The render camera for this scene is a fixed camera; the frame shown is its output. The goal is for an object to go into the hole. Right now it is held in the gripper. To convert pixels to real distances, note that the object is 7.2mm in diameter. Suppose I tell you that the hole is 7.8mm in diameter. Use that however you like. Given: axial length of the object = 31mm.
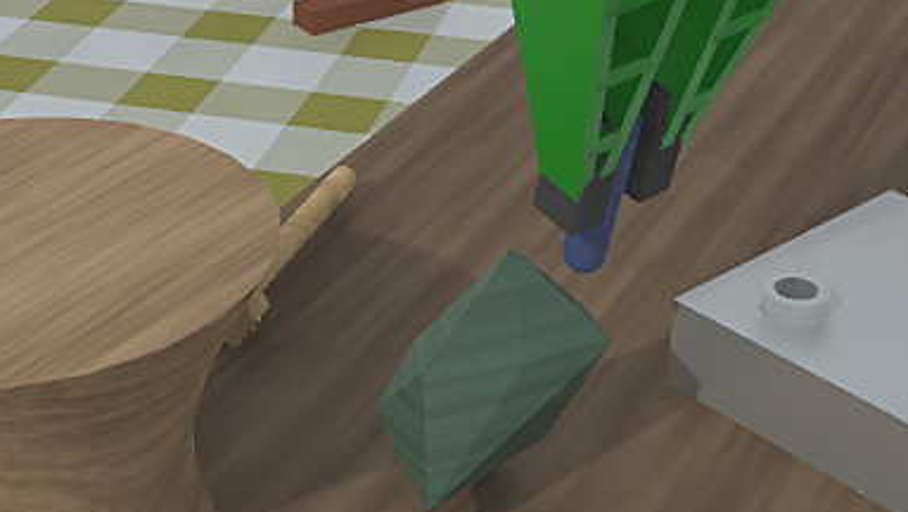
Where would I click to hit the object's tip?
[580, 267]
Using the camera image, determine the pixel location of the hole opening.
[796, 288]
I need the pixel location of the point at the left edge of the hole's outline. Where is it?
[773, 286]
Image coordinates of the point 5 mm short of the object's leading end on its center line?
[586, 244]
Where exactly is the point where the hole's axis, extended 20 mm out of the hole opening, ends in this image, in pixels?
[806, 187]
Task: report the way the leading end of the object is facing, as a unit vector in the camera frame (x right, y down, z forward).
[-0.16, 0.83, 0.54]
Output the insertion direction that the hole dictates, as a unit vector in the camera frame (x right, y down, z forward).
[-0.02, 0.93, 0.36]
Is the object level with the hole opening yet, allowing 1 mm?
no
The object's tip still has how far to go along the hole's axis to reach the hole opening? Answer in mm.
14.7 mm
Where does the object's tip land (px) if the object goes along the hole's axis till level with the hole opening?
[576, 344]
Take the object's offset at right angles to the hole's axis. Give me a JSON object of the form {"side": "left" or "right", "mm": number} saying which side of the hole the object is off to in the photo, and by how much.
{"side": "left", "mm": 36.3}
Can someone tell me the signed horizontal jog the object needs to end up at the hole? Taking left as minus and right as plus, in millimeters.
+36.3 mm
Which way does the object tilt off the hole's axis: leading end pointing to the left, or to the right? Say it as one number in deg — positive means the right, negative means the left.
-10
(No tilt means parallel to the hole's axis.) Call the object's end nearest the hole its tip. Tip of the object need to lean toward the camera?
Yes
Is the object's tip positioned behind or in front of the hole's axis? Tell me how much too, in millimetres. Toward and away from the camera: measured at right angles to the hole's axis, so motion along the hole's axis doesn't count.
in front, 25.3 mm
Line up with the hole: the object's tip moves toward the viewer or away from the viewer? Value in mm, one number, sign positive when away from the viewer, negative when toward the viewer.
25.3
